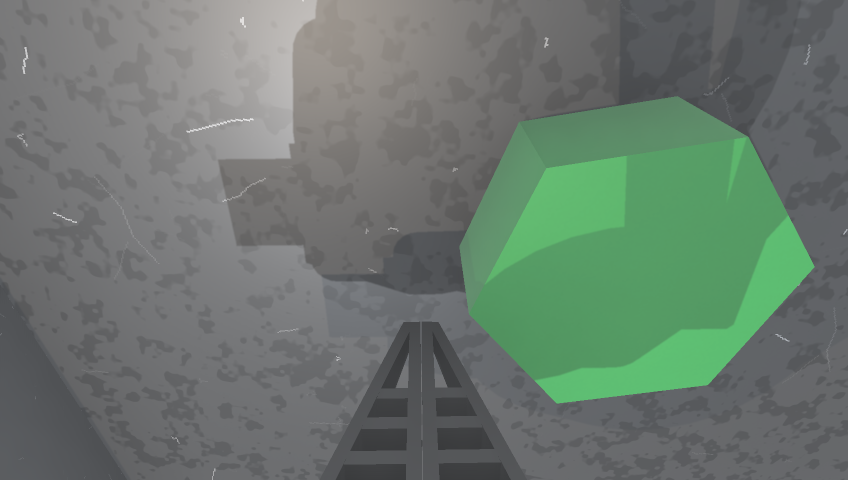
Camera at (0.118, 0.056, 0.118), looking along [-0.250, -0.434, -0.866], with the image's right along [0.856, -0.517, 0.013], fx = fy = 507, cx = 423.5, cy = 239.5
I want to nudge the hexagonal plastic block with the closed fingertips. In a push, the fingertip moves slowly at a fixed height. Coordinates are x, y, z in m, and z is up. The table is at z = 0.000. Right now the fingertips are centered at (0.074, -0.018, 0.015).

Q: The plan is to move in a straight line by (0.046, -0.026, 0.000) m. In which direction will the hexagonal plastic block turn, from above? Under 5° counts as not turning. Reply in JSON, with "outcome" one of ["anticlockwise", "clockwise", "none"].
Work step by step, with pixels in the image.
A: The push goes from (420, 329) to (622, 322).
In the image, it goes mostly right.
The center of mass is at (614, 255).
The push's line passes below the center of mass.
Pushing right, below the center of mass, turns it counterclockwise.
Answer: {"outcome": "anticlockwise"}

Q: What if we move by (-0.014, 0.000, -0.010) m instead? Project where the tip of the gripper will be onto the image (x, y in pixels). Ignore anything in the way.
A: (378, 326)

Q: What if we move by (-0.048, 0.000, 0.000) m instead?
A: (276, 398)
